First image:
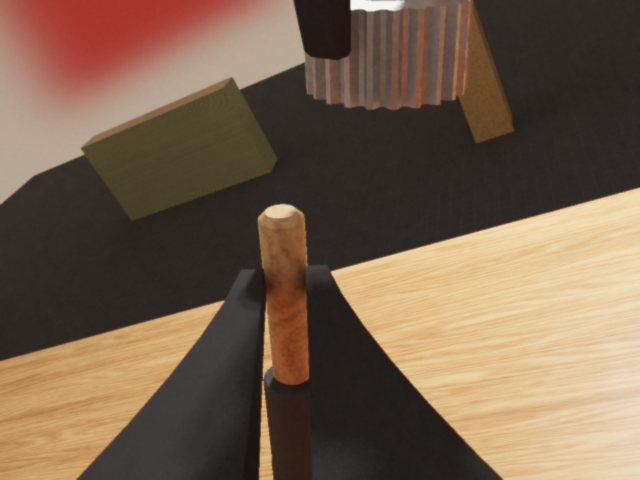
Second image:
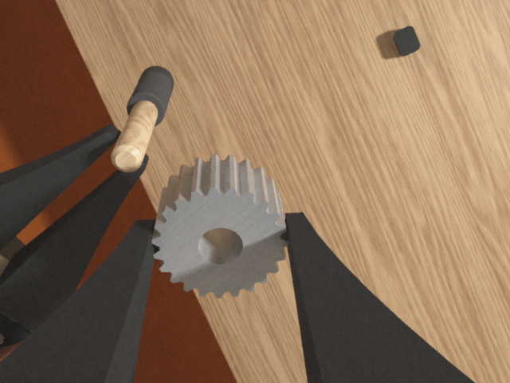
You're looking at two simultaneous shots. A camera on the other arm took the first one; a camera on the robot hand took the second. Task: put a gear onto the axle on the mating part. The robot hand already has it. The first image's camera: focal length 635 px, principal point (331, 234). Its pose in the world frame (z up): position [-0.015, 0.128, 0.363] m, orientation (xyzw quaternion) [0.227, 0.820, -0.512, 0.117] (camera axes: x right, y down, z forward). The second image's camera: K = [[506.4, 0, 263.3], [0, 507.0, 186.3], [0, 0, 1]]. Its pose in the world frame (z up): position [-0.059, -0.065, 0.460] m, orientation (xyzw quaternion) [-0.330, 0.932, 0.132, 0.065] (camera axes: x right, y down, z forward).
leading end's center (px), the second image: (220, 208)
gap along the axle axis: 20.6 mm
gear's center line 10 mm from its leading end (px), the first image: (386, 41)
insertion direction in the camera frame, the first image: [0.04, 0.88, 0.46]
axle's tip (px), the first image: (280, 211)
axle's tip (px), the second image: (125, 160)

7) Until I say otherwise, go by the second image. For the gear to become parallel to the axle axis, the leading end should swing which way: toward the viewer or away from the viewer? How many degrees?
0°
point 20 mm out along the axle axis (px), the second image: (113, 191)
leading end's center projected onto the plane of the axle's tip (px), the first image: (385, 171)
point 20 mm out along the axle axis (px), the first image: (273, 120)
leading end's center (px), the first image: (385, 87)
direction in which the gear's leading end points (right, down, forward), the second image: [-0.07, -0.49, 0.87]
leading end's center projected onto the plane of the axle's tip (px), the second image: (221, 175)
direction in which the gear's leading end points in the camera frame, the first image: [0.03, 0.89, 0.46]
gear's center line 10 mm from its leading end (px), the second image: (220, 227)

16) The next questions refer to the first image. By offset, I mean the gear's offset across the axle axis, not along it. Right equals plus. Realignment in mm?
-24.0 mm

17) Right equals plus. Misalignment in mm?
24.0 mm

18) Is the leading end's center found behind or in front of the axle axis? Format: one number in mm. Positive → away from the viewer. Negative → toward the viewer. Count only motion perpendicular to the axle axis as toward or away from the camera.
20.1
